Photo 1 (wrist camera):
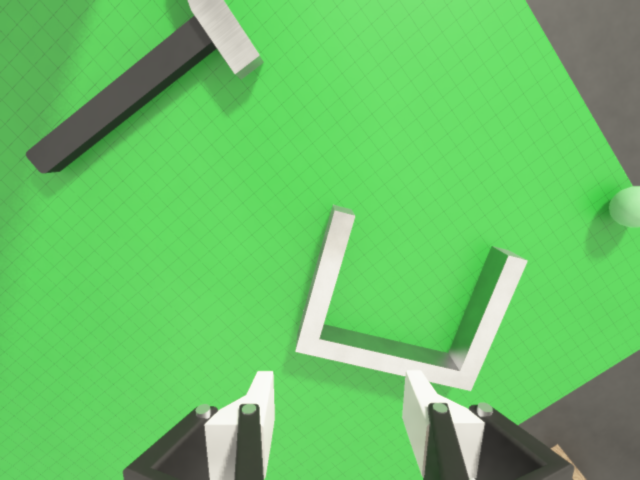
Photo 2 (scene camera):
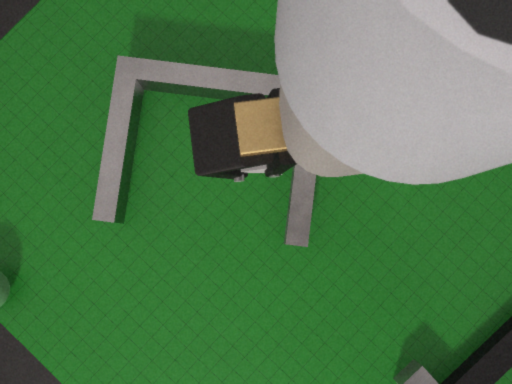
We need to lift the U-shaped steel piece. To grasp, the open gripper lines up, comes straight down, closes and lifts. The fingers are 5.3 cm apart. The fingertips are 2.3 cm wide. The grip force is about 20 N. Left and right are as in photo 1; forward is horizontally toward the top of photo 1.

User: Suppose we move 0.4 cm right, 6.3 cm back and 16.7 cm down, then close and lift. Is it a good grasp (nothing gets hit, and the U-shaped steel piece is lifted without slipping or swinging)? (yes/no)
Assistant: no

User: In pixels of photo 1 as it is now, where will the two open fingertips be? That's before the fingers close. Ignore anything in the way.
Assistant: (301, 329) and (359, 329)

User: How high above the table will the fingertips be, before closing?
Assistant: 0.9 cm
